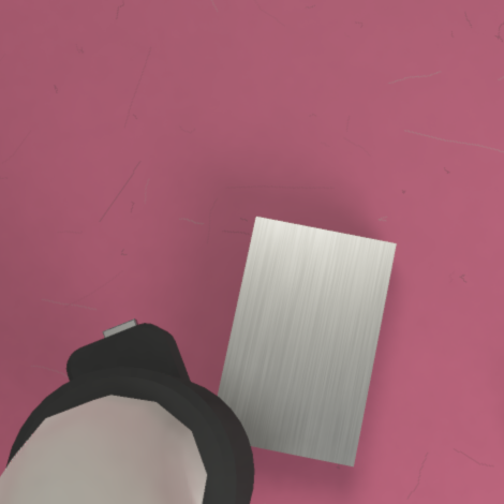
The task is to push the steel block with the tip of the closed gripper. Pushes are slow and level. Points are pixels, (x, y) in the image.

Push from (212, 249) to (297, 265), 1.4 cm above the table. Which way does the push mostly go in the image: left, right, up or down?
right

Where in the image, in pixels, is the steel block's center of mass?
(305, 342)

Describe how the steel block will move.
It slides, and turns clockwise by about 25° (seen from above).
